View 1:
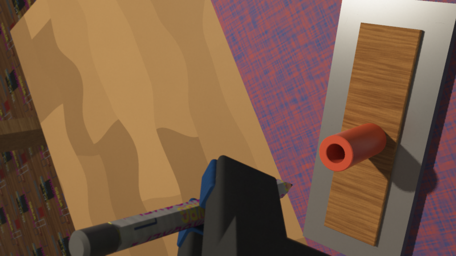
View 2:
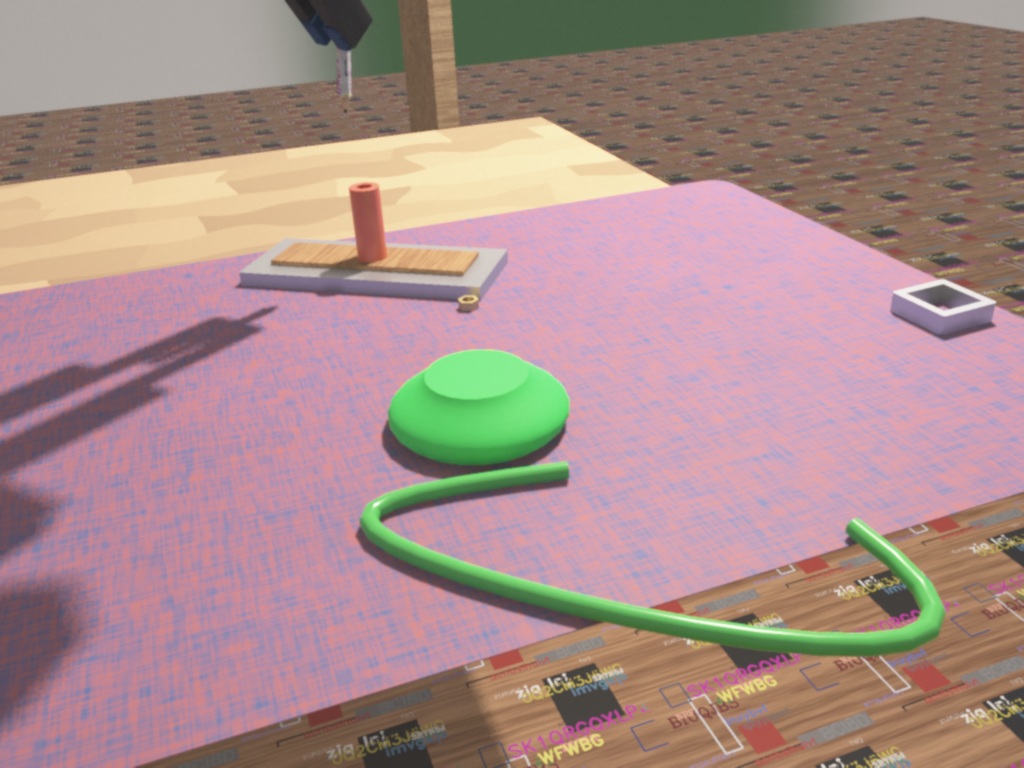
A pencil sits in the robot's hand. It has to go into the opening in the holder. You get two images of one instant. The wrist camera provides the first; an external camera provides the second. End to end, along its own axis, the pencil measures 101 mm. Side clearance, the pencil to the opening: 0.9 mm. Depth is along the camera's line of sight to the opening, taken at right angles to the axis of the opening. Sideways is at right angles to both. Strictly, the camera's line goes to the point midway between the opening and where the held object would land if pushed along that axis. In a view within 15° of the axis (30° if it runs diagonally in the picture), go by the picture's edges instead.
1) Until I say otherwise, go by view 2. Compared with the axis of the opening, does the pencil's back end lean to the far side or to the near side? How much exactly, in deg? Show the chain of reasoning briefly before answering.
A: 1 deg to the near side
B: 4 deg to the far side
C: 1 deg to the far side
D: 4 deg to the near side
If it were straight, the pencil would be seen about 78° from end-on
It's seen about 74° from end-on
Its back end leans 78 - 74 = 4° to the near side, so its leading end points to the far side
Final answer: D
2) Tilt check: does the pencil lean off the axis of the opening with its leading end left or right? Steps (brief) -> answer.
Leading end at (345, 113)
20 mm back along its center line: (344, 75)
If it were straight, that would be at (340, 74)
The difference has a component of 3.6 px right
At about 1.91 px/mm, that's 3.6 / 1.91 = 1.9 mm
Its back end leans asin(1.9 / 20) = 5° that way, so its leading end points left
Final answer: left
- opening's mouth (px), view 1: (335, 153)
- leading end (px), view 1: (291, 184)
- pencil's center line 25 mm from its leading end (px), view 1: (258, 194)
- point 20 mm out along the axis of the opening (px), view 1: (314, 162)
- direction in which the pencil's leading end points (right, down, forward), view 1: [0.59, -0.04, 0.81]
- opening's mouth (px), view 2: (363, 186)
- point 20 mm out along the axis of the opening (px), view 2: (359, 150)
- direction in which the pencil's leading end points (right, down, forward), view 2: [-0.06, 0.85, 0.53]
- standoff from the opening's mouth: 40.5 mm
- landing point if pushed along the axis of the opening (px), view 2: (354, 186)
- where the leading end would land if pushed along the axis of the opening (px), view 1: (336, 164)
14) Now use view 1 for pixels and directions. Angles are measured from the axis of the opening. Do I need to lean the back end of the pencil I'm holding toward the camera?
No.
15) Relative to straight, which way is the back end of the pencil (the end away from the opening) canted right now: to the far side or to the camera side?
Camera side
